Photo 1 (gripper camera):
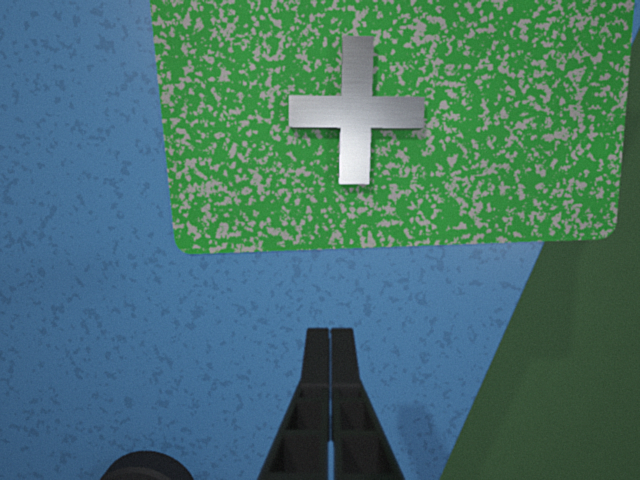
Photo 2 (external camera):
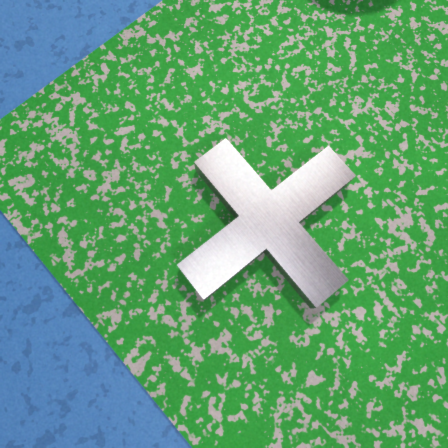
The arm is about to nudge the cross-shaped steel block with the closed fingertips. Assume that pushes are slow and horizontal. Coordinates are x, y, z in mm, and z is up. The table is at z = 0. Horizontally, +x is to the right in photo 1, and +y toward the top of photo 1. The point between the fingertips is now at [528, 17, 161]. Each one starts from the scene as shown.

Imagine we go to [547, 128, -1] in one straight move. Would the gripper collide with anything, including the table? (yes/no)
yes

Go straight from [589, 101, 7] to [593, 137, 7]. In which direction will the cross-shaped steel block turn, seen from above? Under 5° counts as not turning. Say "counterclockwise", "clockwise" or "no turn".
counterclockwise

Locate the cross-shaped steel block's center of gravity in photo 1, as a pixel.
[355, 113]

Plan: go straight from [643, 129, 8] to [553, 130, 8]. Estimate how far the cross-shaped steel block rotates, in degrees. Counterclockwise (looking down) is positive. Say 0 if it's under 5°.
0

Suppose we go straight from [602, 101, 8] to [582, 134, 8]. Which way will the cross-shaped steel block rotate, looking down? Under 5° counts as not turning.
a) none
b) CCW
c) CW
b

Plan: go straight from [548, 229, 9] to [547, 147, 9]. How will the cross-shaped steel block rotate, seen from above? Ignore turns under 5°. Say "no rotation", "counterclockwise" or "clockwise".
no rotation

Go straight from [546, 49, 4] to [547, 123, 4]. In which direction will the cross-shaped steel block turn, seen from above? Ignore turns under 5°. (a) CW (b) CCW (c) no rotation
c

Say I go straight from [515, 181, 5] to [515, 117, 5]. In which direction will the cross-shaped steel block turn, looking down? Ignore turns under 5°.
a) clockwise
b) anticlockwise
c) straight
b

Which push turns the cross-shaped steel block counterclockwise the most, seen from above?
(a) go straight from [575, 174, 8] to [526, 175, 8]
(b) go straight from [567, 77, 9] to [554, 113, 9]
(a)

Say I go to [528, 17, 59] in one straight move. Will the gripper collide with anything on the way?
No.

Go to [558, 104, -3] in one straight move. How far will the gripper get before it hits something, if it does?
About 169 mm

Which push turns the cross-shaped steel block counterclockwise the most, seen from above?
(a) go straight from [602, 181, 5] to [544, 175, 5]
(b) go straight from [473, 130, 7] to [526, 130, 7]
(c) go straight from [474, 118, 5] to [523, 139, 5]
(a)

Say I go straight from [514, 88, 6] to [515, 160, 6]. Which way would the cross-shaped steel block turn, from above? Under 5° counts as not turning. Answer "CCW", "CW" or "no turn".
CW

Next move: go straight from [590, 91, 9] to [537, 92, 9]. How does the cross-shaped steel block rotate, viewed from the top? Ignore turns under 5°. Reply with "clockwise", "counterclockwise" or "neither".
clockwise

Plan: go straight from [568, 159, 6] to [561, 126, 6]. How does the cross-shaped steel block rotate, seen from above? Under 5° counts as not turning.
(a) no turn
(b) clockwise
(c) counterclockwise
b

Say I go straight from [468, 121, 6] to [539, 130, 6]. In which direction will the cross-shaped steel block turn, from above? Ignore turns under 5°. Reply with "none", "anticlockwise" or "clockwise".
none

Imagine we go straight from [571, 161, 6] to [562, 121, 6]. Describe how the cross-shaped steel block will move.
It slides, and turns clockwise by about 20° (seen from above).
